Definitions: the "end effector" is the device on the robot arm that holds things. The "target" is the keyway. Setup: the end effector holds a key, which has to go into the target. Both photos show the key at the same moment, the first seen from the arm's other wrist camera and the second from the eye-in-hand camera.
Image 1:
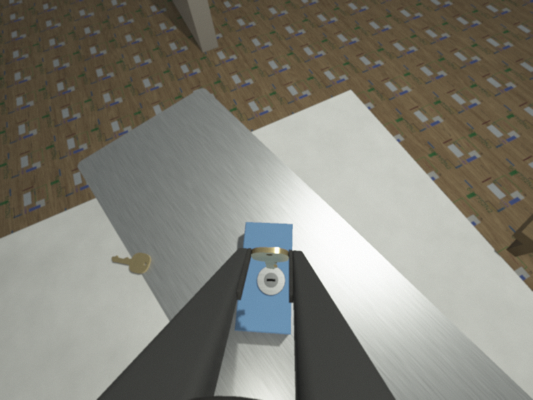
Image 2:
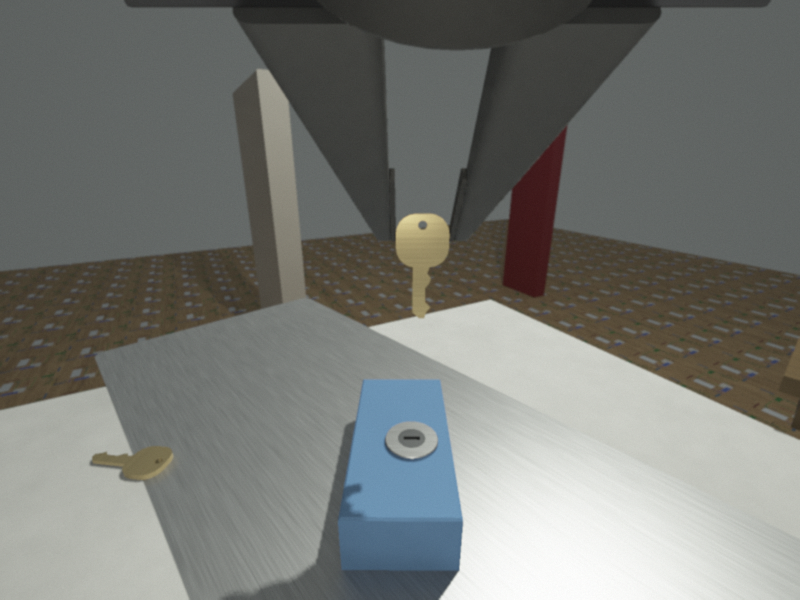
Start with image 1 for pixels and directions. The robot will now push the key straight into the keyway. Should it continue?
Not yet. Swing the key's top 2 degrees toward the bottom of the picture, pivoting on its leading end. Move the key 3.9 mm to the left. Then slide it straight in.
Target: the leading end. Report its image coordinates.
(272, 267)
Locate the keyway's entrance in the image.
(271, 280)
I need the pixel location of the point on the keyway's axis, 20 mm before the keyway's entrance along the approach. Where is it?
(270, 277)
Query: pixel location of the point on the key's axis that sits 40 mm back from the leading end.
(269, 253)
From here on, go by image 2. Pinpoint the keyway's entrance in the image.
(411, 438)
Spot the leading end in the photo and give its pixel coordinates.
(421, 317)
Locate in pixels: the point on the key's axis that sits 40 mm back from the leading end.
(422, 229)
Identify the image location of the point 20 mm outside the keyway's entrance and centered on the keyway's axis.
(412, 405)
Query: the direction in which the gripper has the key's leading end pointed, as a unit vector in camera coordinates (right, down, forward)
[0.01, 0.95, 0.31]
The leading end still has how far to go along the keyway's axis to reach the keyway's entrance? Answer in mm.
67.9 mm
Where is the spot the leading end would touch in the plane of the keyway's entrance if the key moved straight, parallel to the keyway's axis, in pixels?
(419, 437)
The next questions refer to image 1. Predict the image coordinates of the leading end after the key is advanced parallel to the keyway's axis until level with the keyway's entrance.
(275, 280)
